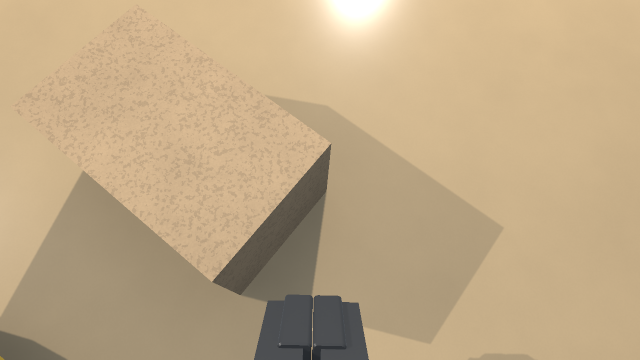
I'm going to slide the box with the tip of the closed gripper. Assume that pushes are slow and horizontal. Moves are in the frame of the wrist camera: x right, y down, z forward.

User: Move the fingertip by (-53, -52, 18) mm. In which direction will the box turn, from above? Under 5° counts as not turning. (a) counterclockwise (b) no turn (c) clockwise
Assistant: c
